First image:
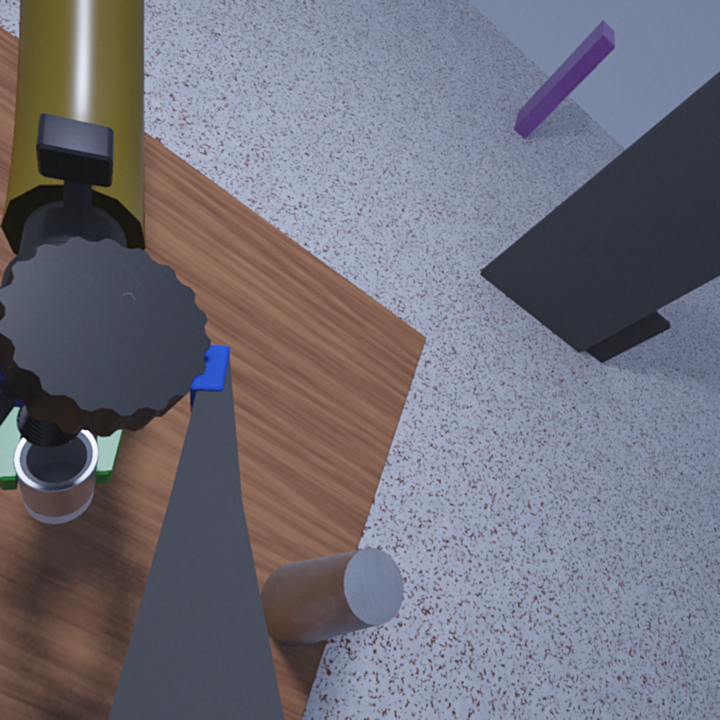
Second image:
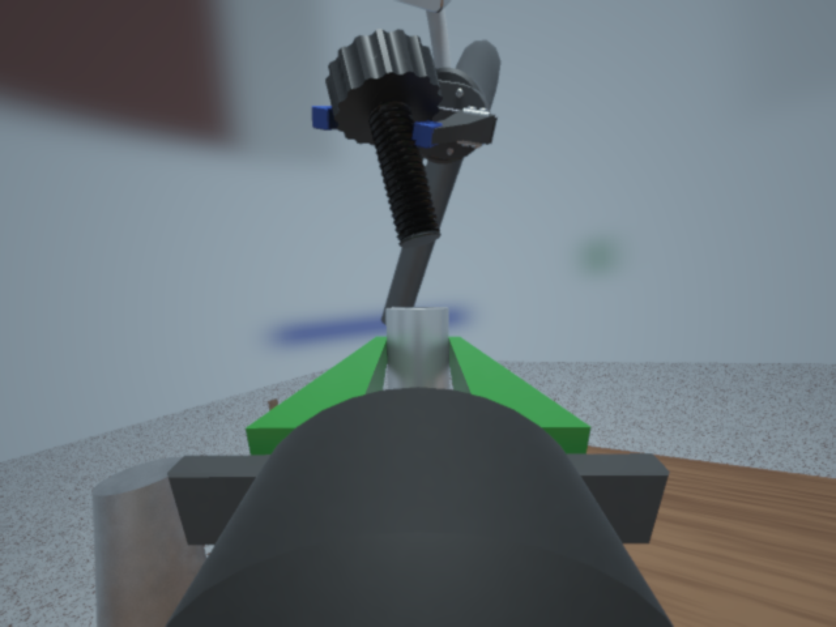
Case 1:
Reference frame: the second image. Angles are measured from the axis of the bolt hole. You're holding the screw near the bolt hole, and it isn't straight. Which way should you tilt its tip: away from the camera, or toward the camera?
away

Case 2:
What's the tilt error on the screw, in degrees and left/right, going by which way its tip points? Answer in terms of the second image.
12.7° right

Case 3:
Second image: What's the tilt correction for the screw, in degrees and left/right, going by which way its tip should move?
12.7° left

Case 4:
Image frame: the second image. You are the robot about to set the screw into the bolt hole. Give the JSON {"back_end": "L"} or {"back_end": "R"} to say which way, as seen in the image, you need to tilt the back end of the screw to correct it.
{"back_end": "R"}

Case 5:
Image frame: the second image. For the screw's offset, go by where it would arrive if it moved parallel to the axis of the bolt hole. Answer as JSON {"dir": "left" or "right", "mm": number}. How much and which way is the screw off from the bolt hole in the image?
{"dir": "right", "mm": 1.9}

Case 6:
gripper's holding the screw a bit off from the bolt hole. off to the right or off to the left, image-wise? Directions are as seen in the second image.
to the right

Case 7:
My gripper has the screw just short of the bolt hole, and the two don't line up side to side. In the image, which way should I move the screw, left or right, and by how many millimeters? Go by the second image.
Left, 1.9 mm

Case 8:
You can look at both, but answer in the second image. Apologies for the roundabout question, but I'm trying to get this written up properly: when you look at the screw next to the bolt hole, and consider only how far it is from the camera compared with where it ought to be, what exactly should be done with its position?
Move it farther from the camera
